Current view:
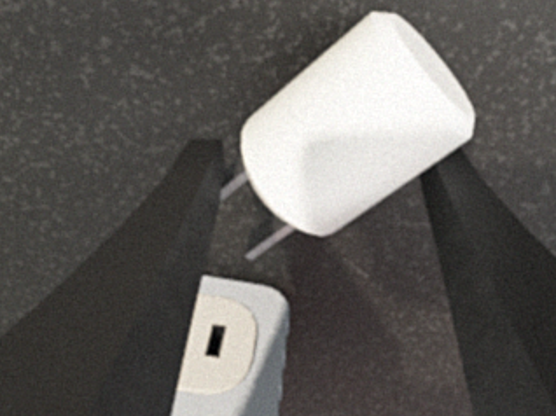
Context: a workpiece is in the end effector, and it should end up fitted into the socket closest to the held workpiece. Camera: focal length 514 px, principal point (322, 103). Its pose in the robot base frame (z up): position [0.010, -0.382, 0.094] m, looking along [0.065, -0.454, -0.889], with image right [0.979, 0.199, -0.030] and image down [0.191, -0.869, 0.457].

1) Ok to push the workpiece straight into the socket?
Not yet. Swing the workpiece's tail end 34 deg left and 7 deg to the far side, pivoting on its tip. Move the workpiece 4.2 mm left and 3.5 mm to the far side. Then slide it straight in.
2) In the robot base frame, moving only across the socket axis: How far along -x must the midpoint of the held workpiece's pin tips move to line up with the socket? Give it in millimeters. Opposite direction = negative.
4.6
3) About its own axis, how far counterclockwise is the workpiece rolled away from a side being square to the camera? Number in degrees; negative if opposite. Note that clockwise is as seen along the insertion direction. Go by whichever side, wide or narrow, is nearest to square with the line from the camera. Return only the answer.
26
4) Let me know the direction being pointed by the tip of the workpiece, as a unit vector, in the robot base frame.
[-0.57, -0.82, -0.02]
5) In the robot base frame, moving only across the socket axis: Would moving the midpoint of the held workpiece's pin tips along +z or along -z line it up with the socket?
-z
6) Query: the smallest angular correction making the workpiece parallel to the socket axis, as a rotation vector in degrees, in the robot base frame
[-1, 0, 35]
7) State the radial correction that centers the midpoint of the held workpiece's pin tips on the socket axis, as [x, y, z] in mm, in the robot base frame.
[-4.6, 0.0, -3.0]
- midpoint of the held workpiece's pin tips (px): (222, 227)
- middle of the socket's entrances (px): (186, 335)
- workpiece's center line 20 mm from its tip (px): (301, 166)
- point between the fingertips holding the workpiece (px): (322, 157)
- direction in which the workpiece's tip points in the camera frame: [-0.72, 0.59, 0.35]
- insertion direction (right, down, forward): [-0.20, 0.87, 0.45]
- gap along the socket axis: 34.5 mm
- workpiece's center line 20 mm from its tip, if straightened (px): (236, 134)
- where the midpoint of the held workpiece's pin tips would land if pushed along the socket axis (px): (204, 351)
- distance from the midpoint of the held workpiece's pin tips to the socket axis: 5.5 mm
